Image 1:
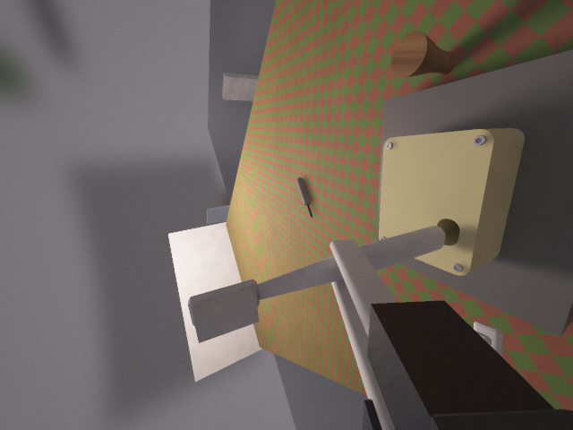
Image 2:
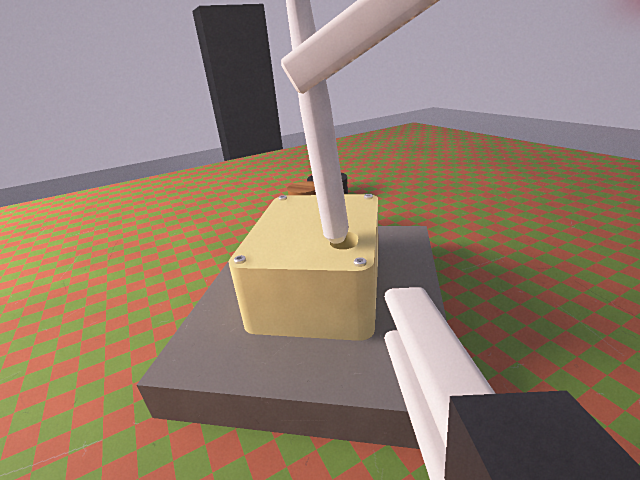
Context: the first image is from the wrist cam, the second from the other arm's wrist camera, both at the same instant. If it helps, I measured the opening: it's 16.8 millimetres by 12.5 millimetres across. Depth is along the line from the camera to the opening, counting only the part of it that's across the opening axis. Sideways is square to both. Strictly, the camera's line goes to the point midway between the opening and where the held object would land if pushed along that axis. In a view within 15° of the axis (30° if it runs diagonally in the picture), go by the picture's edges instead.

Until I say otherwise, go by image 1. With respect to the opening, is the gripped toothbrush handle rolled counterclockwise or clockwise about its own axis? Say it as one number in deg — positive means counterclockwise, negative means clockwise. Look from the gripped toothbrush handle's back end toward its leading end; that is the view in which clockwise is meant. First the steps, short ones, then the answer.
Across its leading end, its midline runs from (438, 242) to (440, 229)
Matched to the opening, that would run from (438, 243) to (440, 229)
So it's rolled about 1° clockwise
Answer: -1
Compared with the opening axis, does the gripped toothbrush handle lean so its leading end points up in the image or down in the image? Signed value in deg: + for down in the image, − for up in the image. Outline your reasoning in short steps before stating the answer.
Leading end at (439, 236)
50 mm back along its center line: (376, 255)
If it were straight, that would be at (382, 259)
The difference has a component of 5.7 px up in the image
At about 2.07 px/mm, that's 5.7 / 2.07 = 2.8 mm
Its back end leans asin(2.8 / 50) = 3° that way, so its leading end points down in the image
Answer: 3
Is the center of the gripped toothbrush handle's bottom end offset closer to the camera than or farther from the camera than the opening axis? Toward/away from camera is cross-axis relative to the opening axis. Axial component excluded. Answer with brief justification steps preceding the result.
Image 1: leading end at (439, 236), opening at (447, 232)
Image 2: leading end at (337, 238), opening at (344, 240)
Let g be the gap along the axis, d the offset away from image 1's camera, and s the offset downward in image 1
s ≈ 0.5 mm
In image 1 it looks 4.4 mm out along the axis: 0.51 g + 0.86 d = 4.4
In image 2 it looks 0.9 mm out along the axis: 0.88 g - 0.25 d - 0.41 s = 0.9
Solving: g = 2.3 mm, d = 3.7 mm
Answer: farther
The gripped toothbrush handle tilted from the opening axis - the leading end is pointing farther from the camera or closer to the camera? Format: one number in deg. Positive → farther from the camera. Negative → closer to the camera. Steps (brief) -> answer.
If it were straight, the gripped toothbrush handle would be seen about 33° from end-on
It's seen about 37° from end-on
Its back end leans 37 - 33 = 4° farther from the camera, so its leading end points closer to the camera
Answer: -4
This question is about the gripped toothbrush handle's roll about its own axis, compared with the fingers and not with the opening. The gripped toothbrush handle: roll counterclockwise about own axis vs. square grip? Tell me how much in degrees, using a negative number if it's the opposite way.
0
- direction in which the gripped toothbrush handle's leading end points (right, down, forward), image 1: [0.92, -0.17, 0.36]
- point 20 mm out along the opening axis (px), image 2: (341, 199)
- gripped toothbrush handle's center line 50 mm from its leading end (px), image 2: (318, 124)
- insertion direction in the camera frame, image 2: [0.08, 0.88, 0.47]
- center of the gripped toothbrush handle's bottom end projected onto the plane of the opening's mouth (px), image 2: (338, 243)
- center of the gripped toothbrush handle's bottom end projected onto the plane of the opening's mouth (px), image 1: (442, 235)
